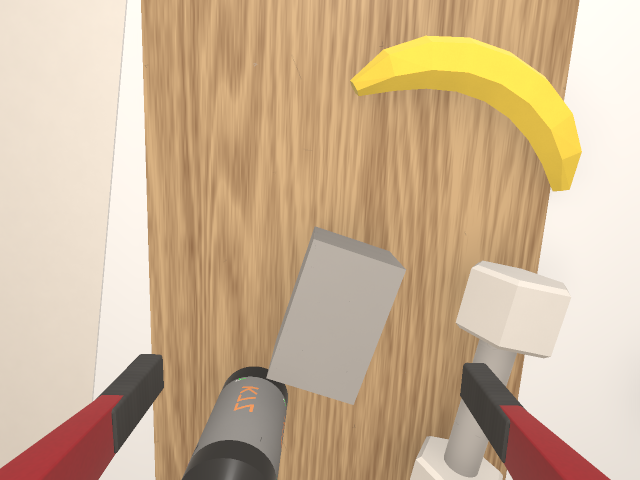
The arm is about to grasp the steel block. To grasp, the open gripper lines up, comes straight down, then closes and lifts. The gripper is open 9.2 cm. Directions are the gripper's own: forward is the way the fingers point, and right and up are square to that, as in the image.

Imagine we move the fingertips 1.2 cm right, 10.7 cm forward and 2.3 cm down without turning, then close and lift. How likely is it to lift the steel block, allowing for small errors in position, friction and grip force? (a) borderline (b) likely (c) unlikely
a

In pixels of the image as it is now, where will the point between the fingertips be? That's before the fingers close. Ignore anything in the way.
[334, 317]

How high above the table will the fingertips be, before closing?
5.2 cm
